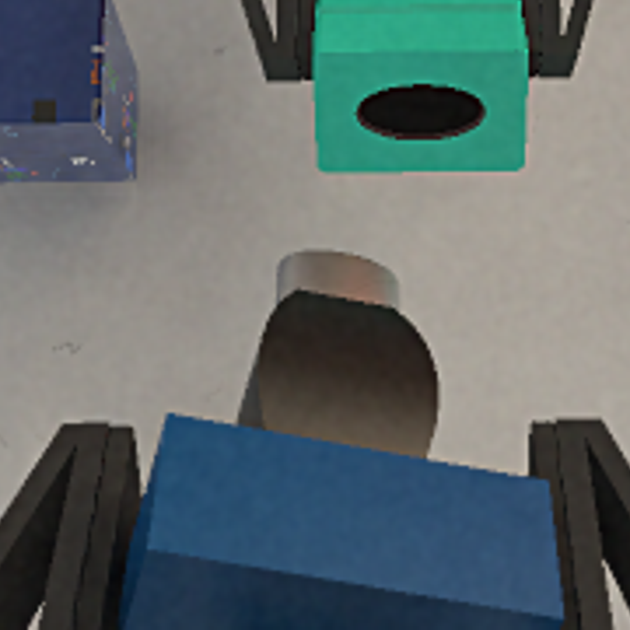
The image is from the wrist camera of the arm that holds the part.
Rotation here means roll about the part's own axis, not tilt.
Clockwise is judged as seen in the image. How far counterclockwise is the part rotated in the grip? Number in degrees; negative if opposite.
-15

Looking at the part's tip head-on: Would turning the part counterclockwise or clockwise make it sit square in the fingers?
clockwise
